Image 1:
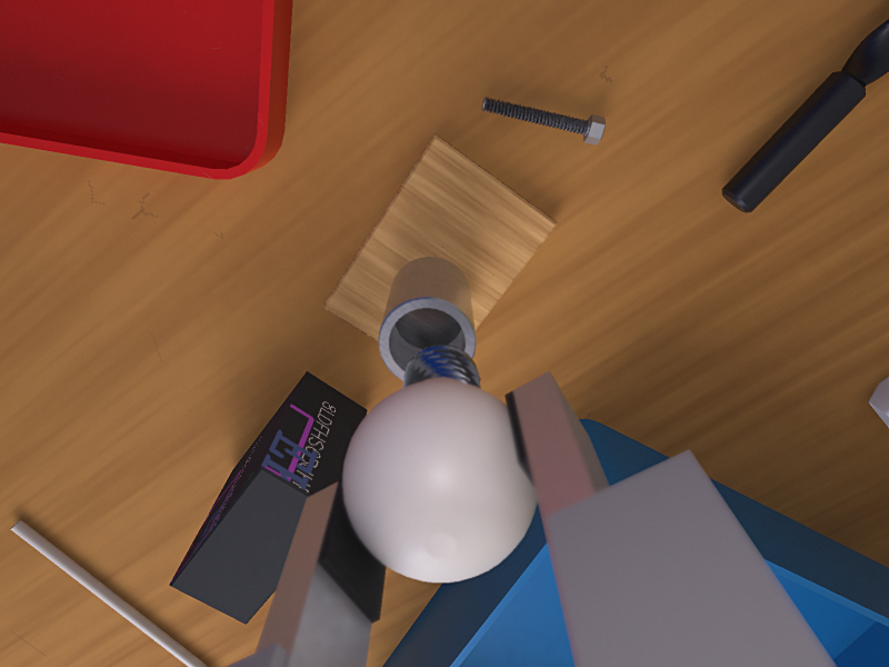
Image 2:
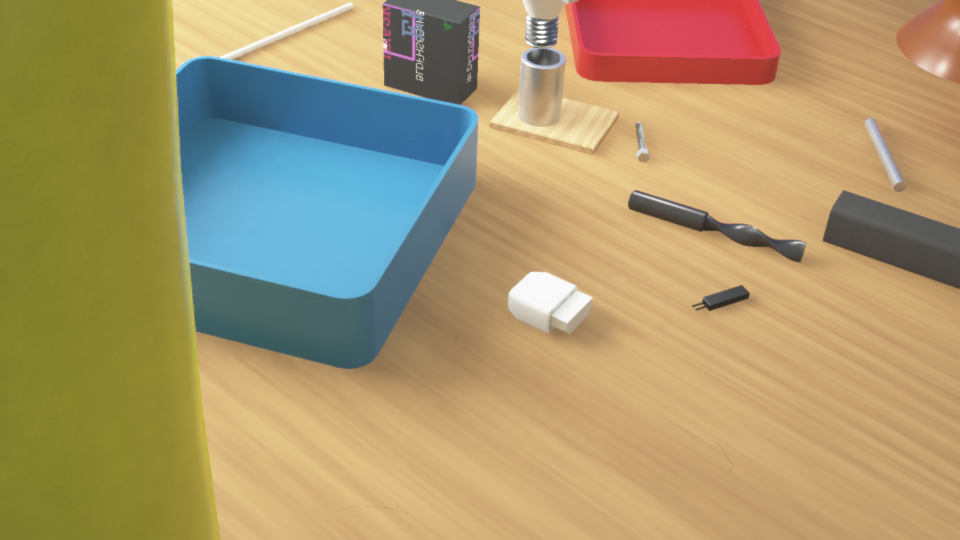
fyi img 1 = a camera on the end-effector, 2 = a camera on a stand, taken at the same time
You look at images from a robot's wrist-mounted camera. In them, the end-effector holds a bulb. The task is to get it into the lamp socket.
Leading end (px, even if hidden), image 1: (441, 377)
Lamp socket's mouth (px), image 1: (427, 344)
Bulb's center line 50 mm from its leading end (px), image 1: (440, 533)
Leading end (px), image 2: (540, 41)
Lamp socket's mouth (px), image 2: (543, 57)
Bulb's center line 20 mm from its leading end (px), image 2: (543, 6)
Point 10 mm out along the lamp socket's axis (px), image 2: (545, 40)
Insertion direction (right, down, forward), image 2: [-0.04, 0.78, 0.62]
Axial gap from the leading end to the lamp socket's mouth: 0.0112 m
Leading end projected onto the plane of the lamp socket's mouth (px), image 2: (539, 60)
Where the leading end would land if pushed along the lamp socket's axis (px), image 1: (442, 356)

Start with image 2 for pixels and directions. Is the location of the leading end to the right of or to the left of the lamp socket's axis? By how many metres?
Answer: Left, 0.0021 m

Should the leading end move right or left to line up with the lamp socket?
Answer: Right

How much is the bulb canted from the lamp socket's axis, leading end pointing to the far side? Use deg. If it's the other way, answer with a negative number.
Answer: 0

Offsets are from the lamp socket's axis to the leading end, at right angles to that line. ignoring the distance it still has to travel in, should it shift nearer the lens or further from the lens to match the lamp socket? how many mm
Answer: further from the lens, 4.3 mm

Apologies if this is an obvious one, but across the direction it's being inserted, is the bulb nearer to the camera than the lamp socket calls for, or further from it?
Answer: nearer

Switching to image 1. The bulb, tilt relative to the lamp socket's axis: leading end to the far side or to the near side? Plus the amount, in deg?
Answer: 0°
